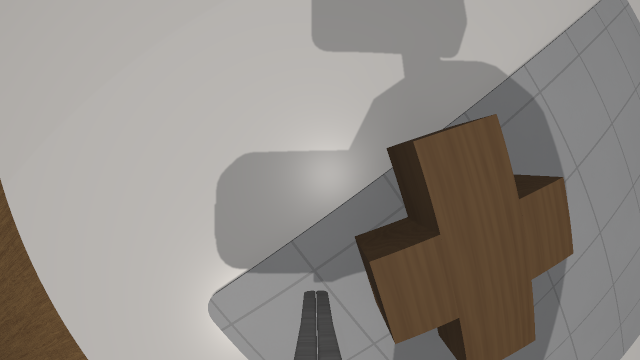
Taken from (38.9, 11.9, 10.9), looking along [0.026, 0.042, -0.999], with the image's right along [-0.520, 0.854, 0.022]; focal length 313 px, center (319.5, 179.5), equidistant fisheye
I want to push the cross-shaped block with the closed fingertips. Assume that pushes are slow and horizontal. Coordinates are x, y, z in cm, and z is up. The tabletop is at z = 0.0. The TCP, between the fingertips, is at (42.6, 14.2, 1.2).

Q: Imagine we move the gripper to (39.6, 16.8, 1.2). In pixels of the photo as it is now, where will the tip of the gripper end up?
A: (425, 260)

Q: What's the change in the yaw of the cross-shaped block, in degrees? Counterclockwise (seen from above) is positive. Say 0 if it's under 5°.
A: 0

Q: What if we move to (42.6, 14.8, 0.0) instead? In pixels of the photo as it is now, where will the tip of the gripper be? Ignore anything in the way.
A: (328, 292)
